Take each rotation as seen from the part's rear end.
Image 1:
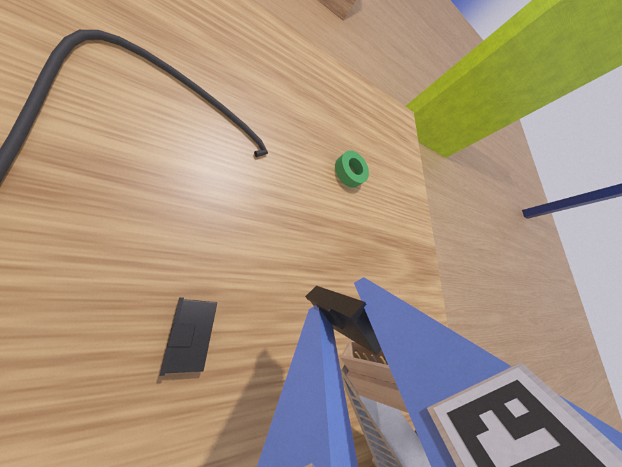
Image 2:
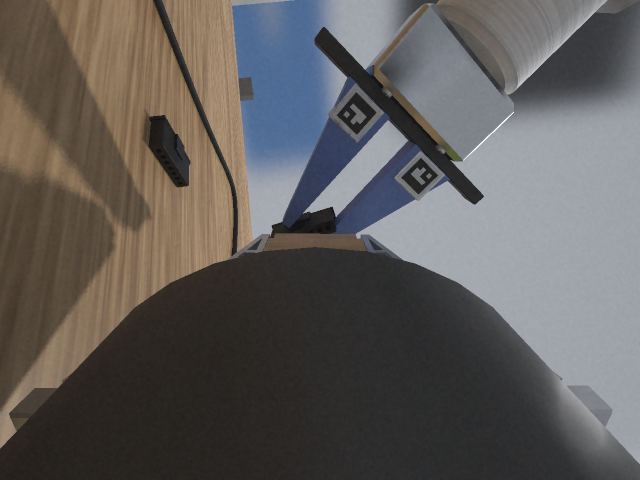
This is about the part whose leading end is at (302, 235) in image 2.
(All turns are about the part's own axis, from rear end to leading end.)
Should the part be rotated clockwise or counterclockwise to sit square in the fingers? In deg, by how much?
clockwise, 31°
